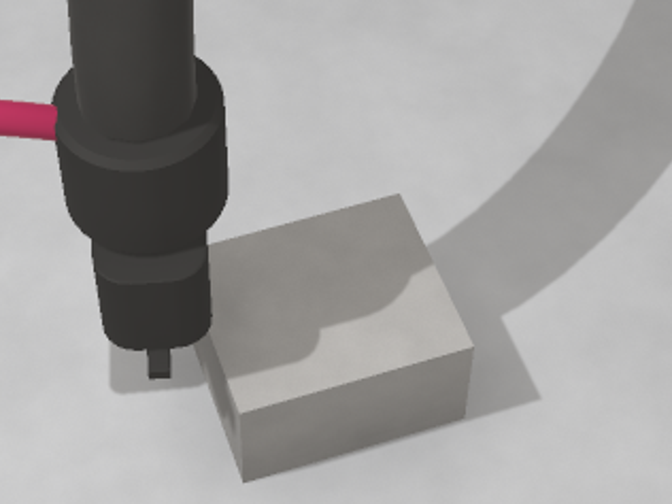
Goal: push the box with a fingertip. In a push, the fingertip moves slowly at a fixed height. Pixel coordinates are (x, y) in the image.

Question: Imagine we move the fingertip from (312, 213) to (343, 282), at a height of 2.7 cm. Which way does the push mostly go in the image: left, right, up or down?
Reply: down

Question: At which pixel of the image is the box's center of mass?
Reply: (322, 335)

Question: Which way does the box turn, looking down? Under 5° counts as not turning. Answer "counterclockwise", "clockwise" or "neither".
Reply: clockwise
